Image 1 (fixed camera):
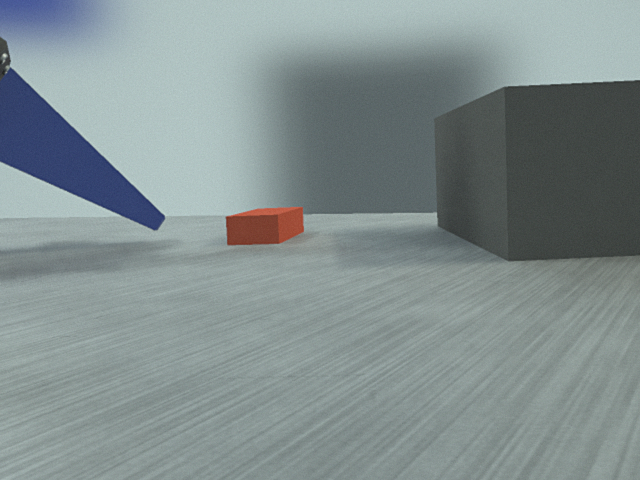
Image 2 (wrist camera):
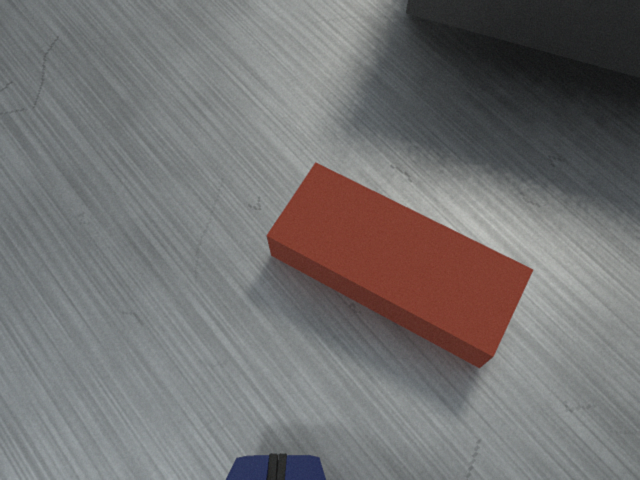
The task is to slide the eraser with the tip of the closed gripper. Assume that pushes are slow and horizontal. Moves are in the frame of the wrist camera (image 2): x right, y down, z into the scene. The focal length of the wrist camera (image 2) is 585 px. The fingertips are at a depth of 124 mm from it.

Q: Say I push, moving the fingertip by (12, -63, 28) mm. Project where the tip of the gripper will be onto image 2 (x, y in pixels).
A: (332, 180)

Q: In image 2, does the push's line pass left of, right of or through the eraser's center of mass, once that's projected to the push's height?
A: Left of it

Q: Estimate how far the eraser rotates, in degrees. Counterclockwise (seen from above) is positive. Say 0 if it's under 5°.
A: -42
